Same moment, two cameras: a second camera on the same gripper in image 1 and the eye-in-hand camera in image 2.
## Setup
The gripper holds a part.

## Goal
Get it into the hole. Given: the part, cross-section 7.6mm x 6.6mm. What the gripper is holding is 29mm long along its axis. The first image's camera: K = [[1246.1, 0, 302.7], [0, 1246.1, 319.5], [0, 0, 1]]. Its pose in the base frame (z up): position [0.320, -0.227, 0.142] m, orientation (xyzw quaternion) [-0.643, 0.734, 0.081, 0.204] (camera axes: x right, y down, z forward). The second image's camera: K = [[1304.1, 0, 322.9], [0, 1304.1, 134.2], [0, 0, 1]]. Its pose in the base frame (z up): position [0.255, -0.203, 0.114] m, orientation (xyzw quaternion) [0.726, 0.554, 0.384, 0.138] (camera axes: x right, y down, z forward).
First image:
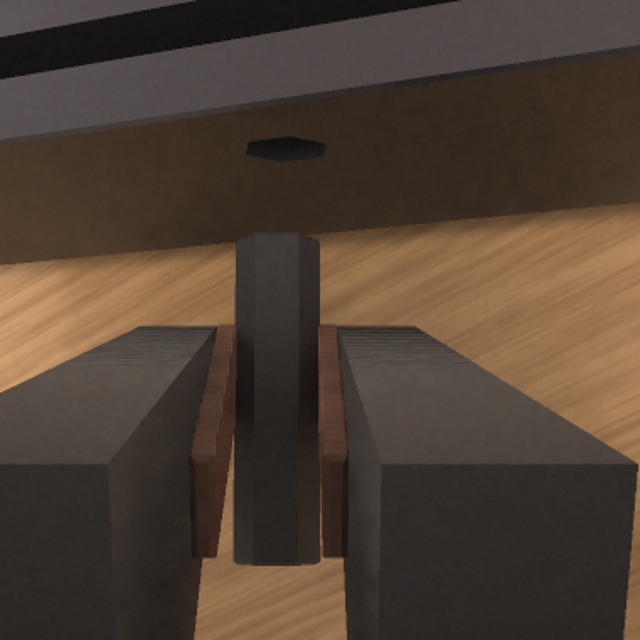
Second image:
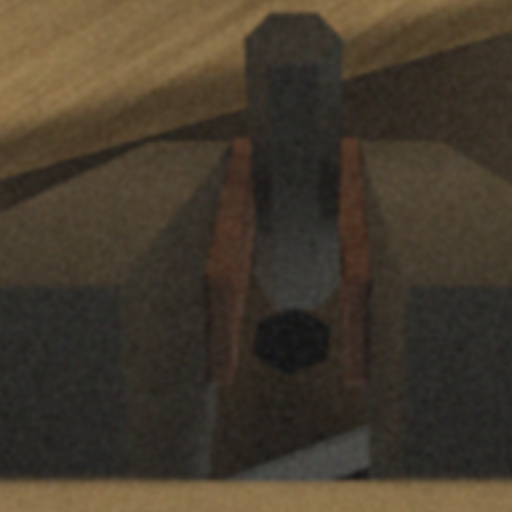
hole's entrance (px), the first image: [286, 149]
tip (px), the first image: [277, 239]
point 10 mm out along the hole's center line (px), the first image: [285, 256]
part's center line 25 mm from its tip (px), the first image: [276, 518]
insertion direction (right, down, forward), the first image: [0.00, -0.99, 0.16]
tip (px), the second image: [298, 282]
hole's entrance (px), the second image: [291, 340]
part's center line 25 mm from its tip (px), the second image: [293, 74]
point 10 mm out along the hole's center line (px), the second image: [289, 271]
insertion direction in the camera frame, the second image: [0.00, 0.73, 0.68]
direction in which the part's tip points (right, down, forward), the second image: [0.00, 0.73, 0.68]
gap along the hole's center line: 8.5 mm
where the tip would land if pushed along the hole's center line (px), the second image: [299, 340]
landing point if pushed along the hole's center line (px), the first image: [278, 149]
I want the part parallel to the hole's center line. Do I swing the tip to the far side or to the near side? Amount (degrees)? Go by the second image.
0°
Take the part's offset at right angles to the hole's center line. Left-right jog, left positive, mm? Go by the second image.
0.7 mm
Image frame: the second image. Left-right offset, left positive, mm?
-0.7 mm
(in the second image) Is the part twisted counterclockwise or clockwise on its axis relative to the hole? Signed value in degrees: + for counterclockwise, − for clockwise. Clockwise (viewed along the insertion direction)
-24
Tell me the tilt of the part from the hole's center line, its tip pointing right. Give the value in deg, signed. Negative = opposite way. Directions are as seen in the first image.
0
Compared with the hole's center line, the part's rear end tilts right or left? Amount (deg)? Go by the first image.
0°
